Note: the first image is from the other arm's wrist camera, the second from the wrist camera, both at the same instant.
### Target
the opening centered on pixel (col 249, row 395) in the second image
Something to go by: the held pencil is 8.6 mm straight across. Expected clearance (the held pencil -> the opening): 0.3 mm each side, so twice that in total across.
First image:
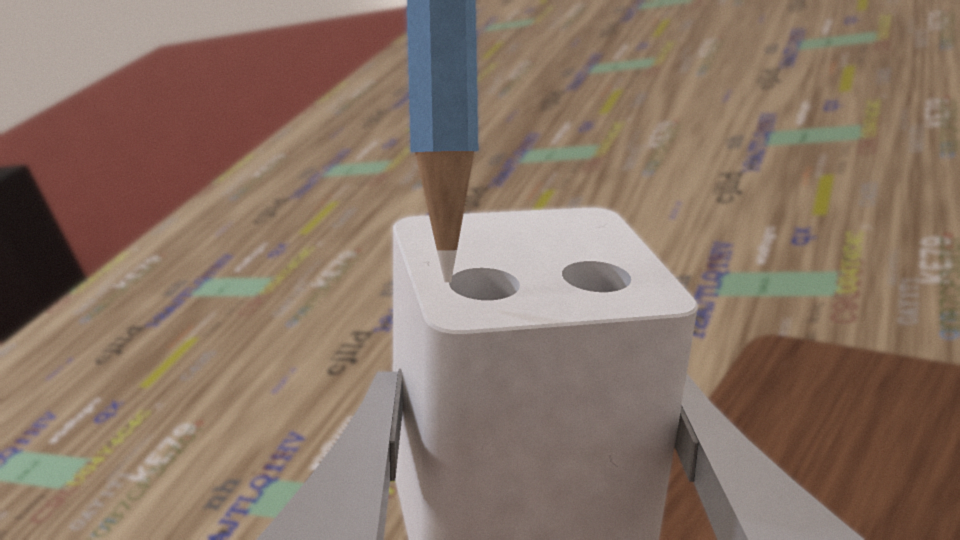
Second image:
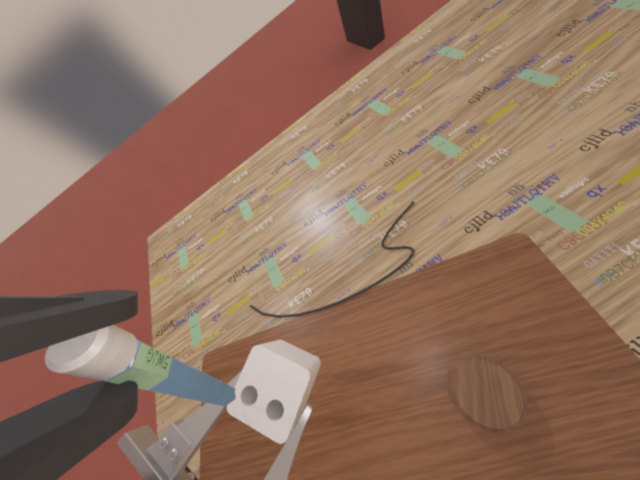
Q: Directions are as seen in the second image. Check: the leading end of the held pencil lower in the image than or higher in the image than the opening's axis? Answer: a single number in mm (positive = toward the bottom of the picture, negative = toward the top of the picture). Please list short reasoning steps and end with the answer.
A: Leading end at [235, 398], opening at [249, 395]
Gap along the axis ≈ 2.3 mm
Pushed straight in, it lands at [237, 397]
Its miss has a component of 2.0 px toward the bottom of the picture
Scale that way ≈ 2.24 px/mm
Offset = 2.0 / 2.24 = 0.9 mm
So: 0.9
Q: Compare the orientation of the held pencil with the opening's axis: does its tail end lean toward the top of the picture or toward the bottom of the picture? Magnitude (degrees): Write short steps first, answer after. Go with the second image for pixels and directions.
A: Leading end at [235, 398]
50 mm back along its center line: [199, 385]
If it were straight, that would be at [161, 446]
The difference has a component of 59.0 px toward the top of the picture
At about 3.65 px/mm, that's 59.0 / 3.65 = 16.2 mm
Its tail end leans asin(16.2 / 50) = 19° that way, so its leading end points toward the bottom of the picture
So: 19° up
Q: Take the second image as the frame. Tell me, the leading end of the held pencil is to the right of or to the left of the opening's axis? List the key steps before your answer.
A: Leading end at [235, 398], opening at [249, 395]
Gap along the axis ≈ 2.3 mm
Pushed straight in, it lands at [237, 397]
Its miss has a component of 11.7 px to the left
Scale that way ≈ 1.82 px/mm
Offset = 11.7 / 1.82 = 6.4 mm
So: left
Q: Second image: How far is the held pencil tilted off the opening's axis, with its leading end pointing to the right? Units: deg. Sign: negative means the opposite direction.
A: -9
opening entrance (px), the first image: [484, 283]
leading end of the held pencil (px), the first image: [447, 282]
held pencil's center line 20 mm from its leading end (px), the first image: [444, 120]
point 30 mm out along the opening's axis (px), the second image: [218, 417]
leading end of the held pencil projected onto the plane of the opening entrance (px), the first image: [447, 298]
